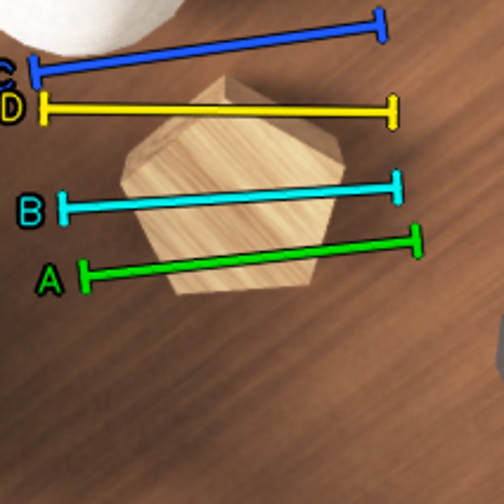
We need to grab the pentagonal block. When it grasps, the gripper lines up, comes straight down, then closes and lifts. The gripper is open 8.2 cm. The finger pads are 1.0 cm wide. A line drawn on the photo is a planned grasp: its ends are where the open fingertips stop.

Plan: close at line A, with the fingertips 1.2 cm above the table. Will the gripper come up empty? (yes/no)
no
